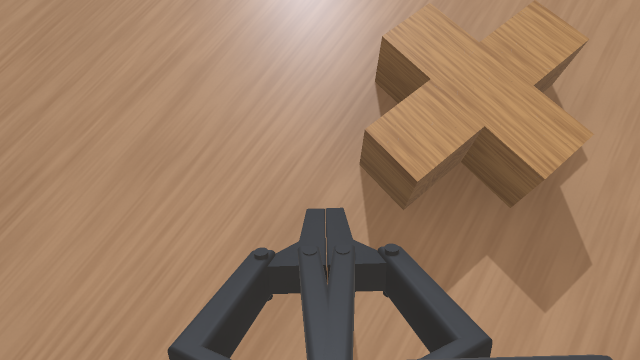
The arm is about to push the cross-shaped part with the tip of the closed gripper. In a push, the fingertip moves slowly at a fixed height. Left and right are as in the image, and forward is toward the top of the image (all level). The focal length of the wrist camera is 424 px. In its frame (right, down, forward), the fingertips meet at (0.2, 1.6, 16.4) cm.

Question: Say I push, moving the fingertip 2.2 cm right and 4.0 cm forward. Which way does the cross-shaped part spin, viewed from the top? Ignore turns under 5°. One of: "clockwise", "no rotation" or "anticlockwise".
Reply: clockwise

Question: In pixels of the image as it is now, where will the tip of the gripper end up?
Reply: (376, 128)

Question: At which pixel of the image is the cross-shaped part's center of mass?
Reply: (469, 104)

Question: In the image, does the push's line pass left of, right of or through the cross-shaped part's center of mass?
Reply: Left of it
